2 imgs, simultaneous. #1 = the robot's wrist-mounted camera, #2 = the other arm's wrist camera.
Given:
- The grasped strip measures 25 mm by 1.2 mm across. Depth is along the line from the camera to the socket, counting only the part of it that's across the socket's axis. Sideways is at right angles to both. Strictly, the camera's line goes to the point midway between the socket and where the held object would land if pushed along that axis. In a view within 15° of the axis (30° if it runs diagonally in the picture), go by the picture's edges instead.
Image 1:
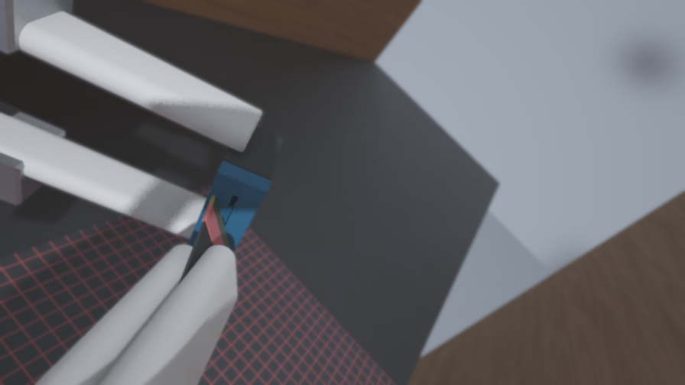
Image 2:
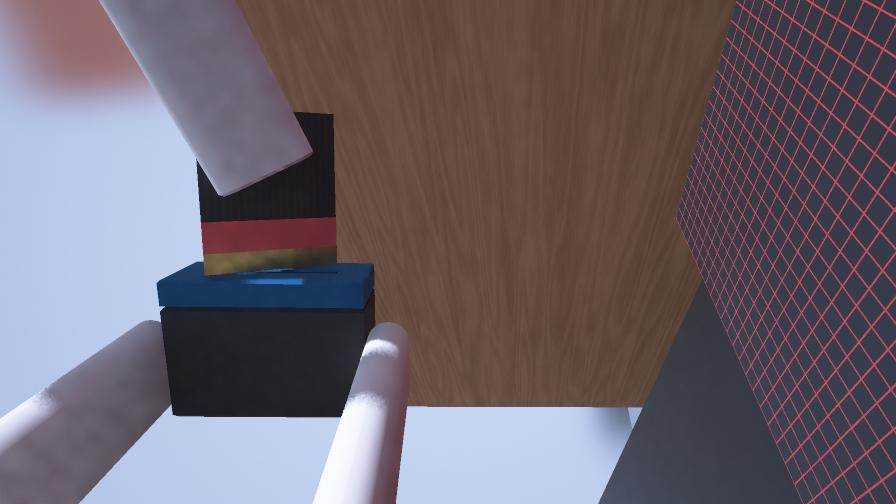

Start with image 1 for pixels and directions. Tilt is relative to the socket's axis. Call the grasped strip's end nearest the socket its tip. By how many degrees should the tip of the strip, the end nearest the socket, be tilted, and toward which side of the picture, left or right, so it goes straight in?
2° to the right
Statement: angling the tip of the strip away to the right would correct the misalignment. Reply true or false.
true
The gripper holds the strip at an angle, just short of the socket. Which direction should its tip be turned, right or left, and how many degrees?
Right, 2 degrees
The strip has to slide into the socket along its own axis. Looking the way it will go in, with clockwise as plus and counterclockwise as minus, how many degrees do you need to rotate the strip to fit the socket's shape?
+27°
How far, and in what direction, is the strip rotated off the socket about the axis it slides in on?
27 degrees counterclockwise
